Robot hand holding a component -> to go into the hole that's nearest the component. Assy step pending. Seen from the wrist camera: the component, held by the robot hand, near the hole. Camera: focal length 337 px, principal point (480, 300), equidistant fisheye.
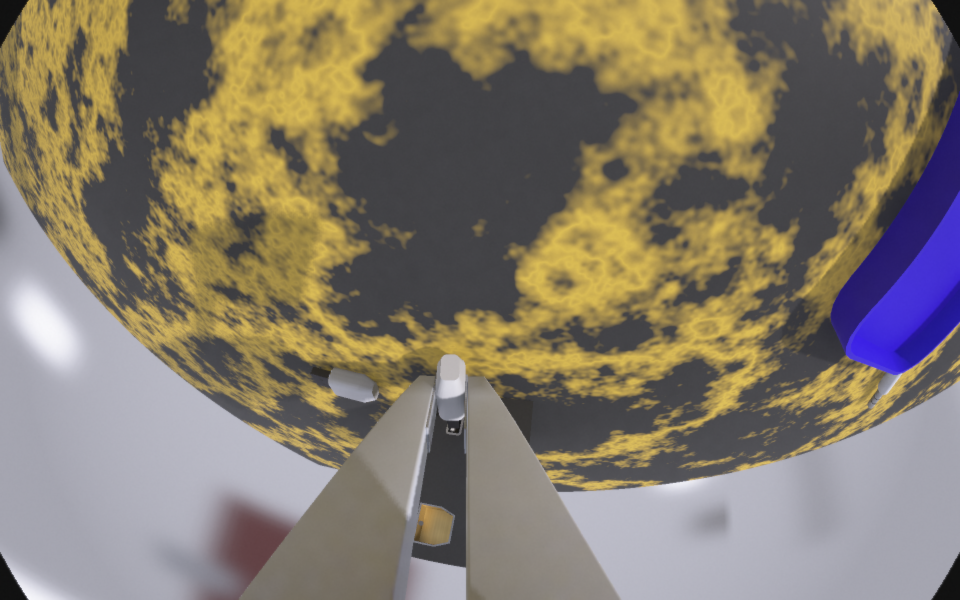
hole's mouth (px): (455, 420)
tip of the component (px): (453, 415)
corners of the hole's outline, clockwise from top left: (453, 406), (463, 408), (458, 433), (447, 432)
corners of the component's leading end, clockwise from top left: (448, 403), (459, 403), (458, 428), (447, 428)
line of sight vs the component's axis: 28°
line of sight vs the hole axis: 23°
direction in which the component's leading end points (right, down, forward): [-0.03, 0.74, 0.67]
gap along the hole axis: 7.9 mm
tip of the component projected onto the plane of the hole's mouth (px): (455, 422)
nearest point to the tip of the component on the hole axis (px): (454, 413)
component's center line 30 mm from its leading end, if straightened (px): (444, 382)
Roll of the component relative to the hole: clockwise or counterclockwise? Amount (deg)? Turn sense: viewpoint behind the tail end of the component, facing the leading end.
counterclockwise, 10°
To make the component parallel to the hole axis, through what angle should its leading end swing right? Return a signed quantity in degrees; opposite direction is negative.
5
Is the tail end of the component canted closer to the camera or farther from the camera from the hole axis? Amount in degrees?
farther, 4°
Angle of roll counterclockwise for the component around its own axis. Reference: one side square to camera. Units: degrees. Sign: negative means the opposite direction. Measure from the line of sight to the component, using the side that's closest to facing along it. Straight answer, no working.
-5
